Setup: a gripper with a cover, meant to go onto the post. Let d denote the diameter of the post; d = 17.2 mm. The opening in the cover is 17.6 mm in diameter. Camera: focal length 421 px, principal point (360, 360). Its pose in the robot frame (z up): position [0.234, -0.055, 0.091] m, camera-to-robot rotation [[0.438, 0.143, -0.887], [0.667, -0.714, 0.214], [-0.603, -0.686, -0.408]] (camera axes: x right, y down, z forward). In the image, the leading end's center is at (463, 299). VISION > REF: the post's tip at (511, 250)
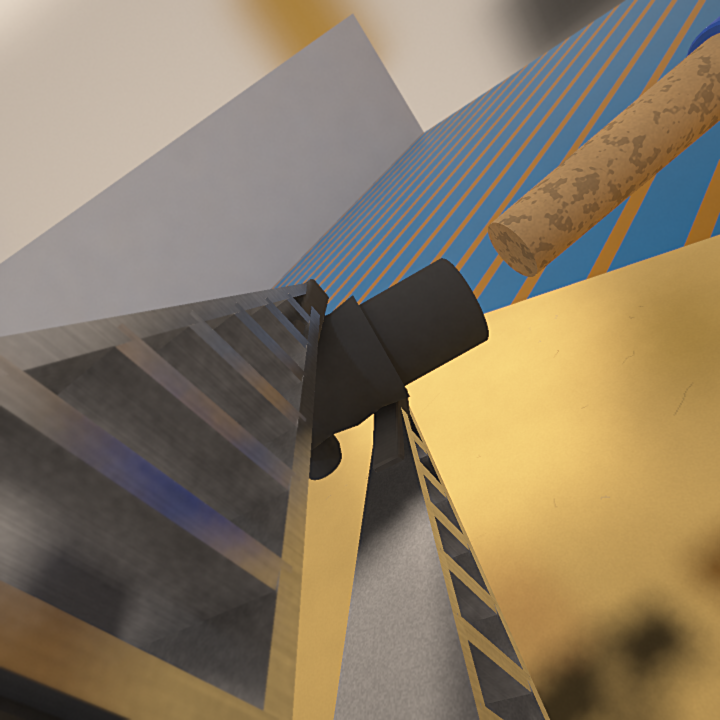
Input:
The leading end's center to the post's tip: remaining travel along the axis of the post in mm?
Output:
18.2 mm

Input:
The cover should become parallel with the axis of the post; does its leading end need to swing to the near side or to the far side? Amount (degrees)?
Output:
0.5° to the far side

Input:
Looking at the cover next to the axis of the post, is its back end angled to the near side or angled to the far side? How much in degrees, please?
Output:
0.5° to the far side

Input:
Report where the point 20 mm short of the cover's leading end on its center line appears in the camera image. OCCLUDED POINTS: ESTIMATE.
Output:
(391, 340)

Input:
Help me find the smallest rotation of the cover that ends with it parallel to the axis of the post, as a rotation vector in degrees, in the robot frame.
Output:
[9, -3, 5]

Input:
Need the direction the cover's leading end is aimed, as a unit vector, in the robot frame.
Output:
[0.36, 0.92, -0.16]

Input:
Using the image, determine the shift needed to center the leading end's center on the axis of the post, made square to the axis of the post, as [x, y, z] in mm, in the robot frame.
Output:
[-5.1, 1.5, -0.8]

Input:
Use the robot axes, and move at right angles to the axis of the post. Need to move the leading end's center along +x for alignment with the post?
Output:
no

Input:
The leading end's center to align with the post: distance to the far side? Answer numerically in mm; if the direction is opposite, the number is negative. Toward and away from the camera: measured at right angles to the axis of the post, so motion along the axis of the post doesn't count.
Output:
5.1

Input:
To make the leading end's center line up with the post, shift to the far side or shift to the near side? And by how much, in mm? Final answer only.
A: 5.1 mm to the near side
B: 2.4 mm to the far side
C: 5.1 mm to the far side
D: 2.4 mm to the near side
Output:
C

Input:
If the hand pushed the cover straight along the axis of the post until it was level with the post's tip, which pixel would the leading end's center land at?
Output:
(522, 249)

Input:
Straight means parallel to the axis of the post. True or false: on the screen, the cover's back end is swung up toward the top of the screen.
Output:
True

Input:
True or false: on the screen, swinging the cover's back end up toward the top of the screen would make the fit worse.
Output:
True

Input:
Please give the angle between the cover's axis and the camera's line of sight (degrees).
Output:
77.3

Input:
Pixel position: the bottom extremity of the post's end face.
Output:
(534, 276)

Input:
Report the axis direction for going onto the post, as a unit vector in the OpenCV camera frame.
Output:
[0.76, -0.65, -0.04]

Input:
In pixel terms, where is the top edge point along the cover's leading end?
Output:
(440, 258)
